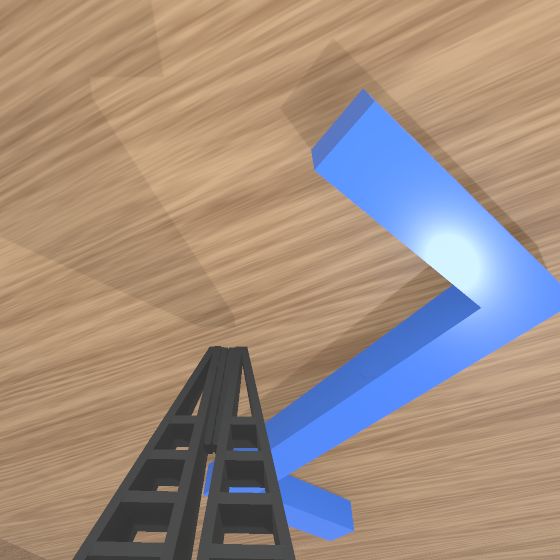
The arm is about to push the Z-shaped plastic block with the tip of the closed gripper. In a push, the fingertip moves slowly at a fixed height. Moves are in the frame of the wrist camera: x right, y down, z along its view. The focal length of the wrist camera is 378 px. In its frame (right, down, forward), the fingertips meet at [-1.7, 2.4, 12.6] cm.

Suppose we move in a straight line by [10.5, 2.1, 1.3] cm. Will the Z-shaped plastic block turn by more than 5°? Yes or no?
Yes

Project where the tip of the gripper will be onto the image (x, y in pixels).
[519, 402]

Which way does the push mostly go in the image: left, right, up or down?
right

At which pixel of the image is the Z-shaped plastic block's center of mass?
[340, 406]

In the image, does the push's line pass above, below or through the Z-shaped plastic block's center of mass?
Above it

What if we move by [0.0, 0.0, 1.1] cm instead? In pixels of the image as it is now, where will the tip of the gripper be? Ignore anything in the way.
[233, 346]

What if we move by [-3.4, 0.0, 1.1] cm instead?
[138, 346]
